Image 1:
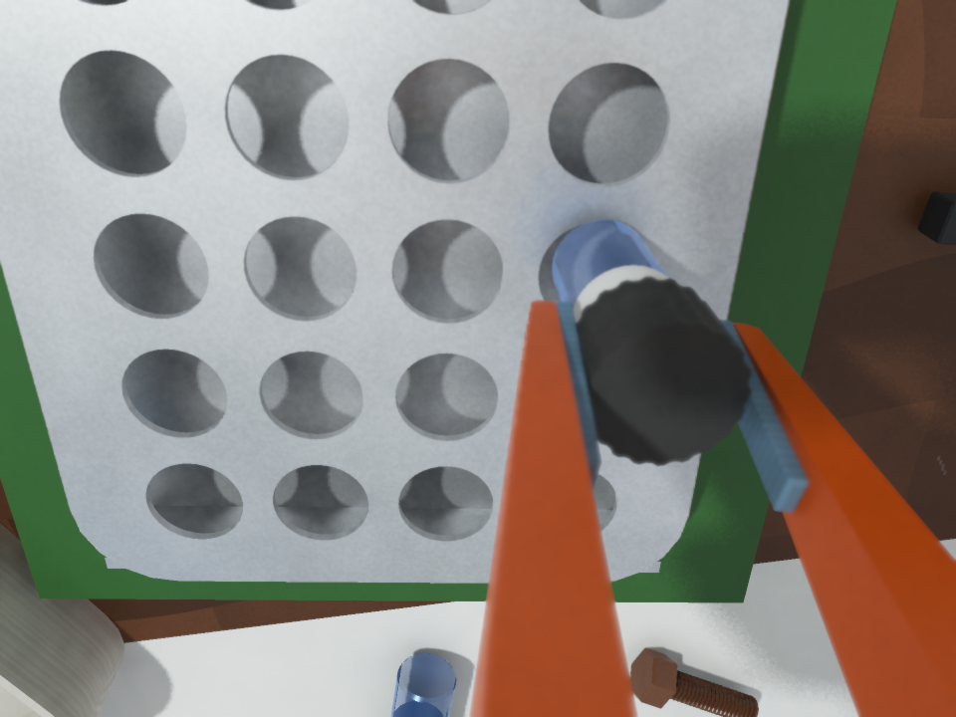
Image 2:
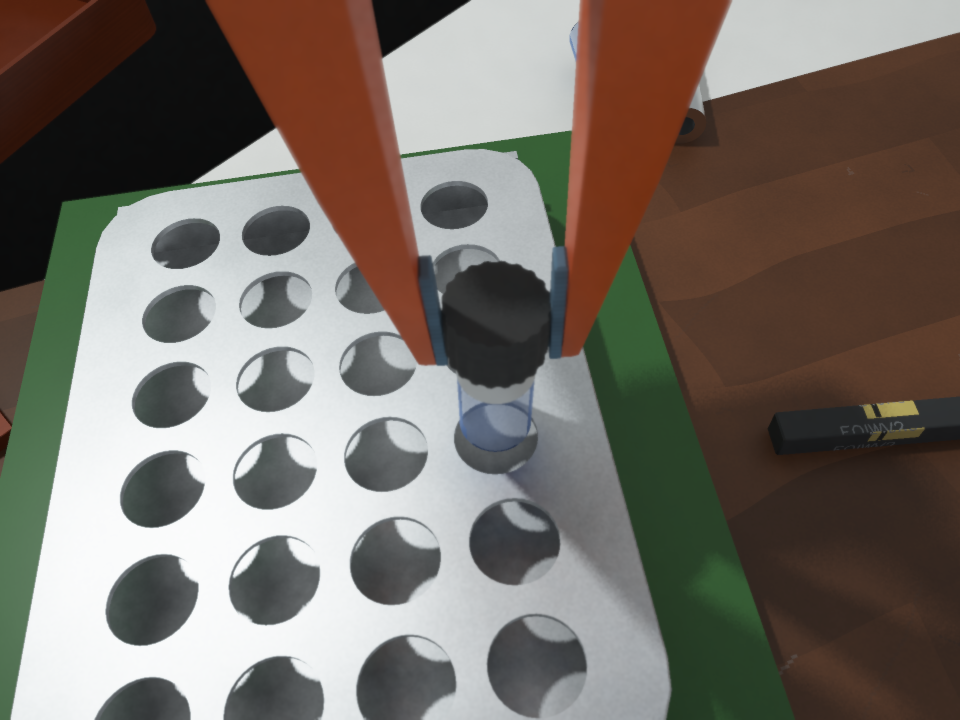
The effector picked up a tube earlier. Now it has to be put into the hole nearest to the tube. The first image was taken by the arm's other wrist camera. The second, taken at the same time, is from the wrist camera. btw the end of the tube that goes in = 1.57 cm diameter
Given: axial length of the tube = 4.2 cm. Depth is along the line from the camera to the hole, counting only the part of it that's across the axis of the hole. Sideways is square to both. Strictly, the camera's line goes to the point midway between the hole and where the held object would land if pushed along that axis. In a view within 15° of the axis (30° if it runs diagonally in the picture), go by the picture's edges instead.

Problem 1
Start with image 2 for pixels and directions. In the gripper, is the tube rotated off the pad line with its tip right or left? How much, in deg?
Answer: left, 3°

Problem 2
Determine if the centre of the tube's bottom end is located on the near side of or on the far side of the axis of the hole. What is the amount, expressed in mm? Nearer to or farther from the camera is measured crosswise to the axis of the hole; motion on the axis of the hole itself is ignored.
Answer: far side, 2.7 mm

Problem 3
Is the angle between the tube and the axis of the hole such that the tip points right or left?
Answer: left

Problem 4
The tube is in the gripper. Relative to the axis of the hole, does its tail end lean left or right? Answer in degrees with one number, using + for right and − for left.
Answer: 3
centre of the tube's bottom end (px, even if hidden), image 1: (598, 263)
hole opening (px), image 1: (593, 275)
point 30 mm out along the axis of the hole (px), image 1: (626, 361)
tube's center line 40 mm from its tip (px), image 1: (664, 388)
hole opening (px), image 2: (495, 436)
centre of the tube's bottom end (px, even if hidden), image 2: (495, 422)
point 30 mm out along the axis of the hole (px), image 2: (489, 358)
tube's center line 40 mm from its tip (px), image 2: (496, 309)
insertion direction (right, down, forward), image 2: [0.05, 0.57, 0.82]
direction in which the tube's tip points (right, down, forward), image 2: [0.01, 0.57, 0.82]
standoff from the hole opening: 1.4 mm
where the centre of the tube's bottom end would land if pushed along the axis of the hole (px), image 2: (495, 425)
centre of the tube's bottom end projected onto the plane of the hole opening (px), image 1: (597, 260)

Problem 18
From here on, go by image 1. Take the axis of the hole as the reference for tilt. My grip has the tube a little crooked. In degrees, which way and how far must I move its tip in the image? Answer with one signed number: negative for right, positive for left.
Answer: -2°
